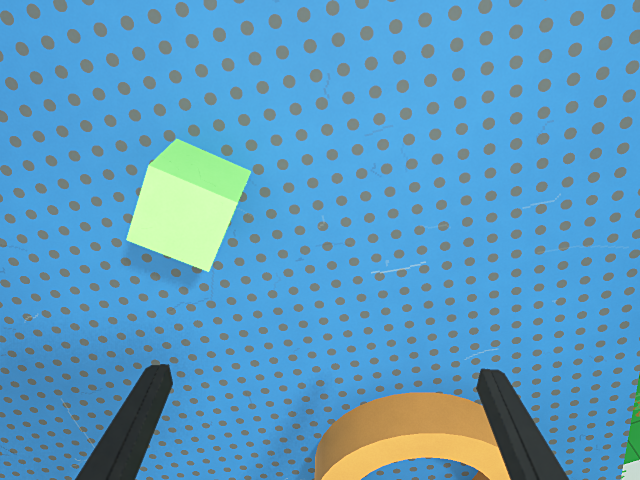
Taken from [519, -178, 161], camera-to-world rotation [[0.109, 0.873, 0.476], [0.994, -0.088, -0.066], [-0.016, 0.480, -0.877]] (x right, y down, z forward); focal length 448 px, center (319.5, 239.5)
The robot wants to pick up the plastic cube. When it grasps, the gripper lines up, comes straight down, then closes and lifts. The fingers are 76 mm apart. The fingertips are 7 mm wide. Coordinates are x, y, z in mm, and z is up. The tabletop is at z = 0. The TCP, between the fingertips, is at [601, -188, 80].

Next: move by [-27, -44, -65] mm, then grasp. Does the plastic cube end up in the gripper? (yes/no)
yes
